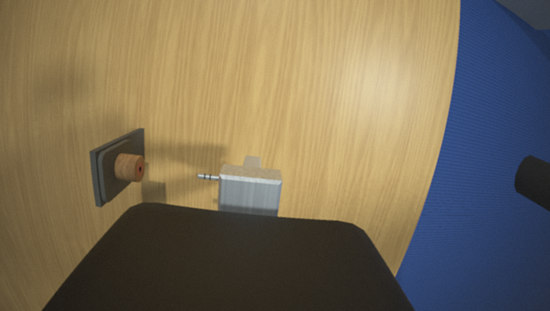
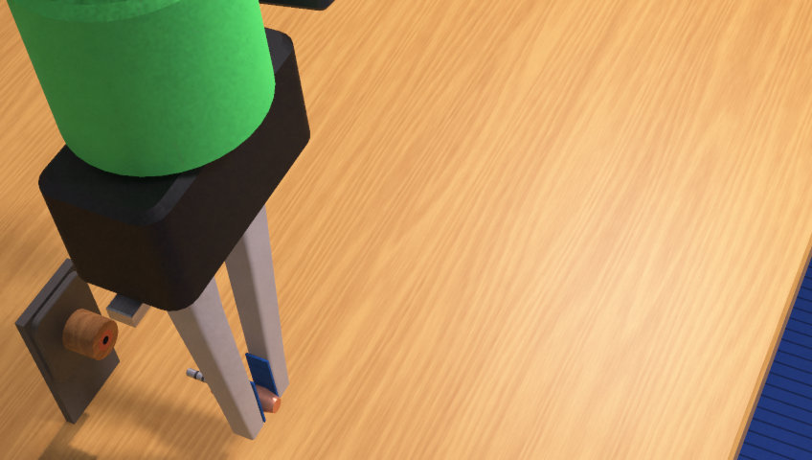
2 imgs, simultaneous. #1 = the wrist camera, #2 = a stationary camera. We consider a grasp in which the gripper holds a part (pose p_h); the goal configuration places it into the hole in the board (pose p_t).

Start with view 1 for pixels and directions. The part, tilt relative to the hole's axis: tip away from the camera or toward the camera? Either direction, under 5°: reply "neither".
neither
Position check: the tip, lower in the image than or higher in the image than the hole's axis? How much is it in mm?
higher, 0.5 mm
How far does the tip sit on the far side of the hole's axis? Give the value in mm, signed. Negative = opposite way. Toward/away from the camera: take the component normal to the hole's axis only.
+0.3
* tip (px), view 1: (197, 175)
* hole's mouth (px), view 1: (140, 169)
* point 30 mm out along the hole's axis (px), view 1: (182, 174)
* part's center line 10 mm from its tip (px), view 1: (213, 177)
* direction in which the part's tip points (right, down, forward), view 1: [-0.99, -0.10, -0.08]
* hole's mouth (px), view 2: (105, 340)
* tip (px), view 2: (187, 371)
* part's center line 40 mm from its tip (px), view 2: (273, 404)
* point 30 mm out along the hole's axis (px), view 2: (166, 363)
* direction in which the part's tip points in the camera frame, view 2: [-0.90, -0.29, 0.33]
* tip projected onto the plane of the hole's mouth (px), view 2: (106, 340)
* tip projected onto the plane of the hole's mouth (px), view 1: (140, 168)
